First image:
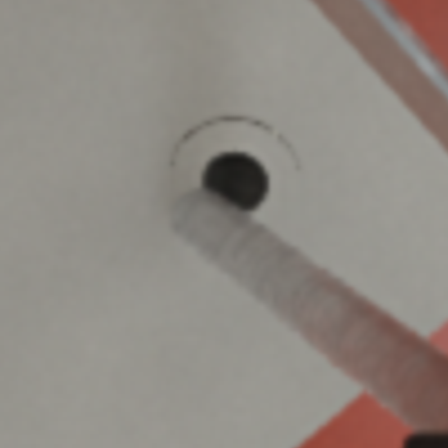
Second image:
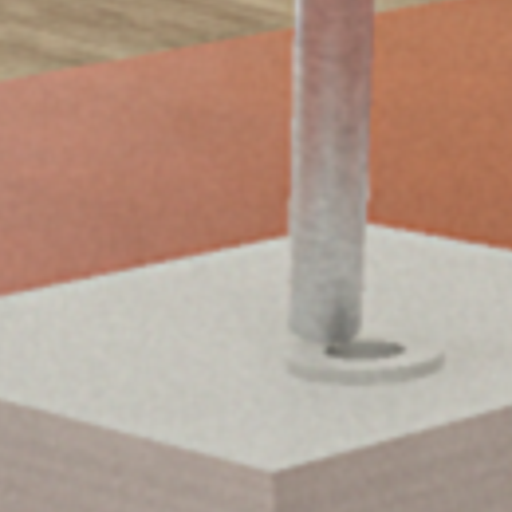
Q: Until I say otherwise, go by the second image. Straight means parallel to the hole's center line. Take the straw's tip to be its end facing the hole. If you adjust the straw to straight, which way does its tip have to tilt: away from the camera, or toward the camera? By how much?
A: Toward the camera, 19.2 degrees

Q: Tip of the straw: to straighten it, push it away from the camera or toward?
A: Toward

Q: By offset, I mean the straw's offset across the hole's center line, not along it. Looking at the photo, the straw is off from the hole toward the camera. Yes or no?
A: No

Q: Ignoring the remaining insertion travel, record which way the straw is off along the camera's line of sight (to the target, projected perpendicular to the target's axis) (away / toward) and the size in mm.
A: Away, 4 mm

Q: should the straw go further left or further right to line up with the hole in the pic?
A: further right

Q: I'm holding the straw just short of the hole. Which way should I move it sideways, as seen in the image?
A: Right.

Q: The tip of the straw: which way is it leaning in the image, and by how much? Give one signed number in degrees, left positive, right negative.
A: 4.1°
